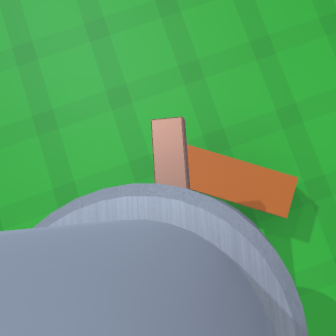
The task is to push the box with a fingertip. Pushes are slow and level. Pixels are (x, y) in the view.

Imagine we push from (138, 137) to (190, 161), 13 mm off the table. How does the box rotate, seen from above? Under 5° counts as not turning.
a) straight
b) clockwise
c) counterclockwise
a
